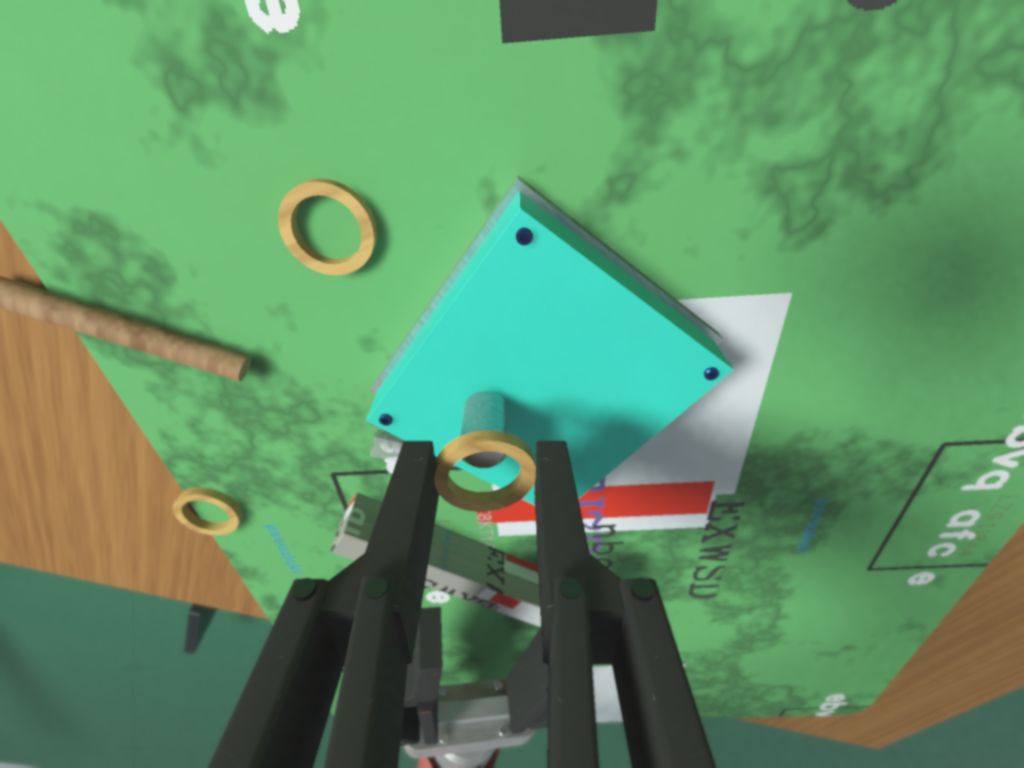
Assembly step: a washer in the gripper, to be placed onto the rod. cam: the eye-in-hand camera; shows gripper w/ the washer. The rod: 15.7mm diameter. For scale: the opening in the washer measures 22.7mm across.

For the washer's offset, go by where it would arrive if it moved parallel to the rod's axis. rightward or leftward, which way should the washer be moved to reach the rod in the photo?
leftward
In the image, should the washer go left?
Yes
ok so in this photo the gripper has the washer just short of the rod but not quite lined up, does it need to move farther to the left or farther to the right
farther to the left
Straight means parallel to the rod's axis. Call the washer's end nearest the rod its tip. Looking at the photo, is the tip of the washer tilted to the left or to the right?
To the left.
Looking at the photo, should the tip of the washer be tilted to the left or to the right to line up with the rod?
To the right.
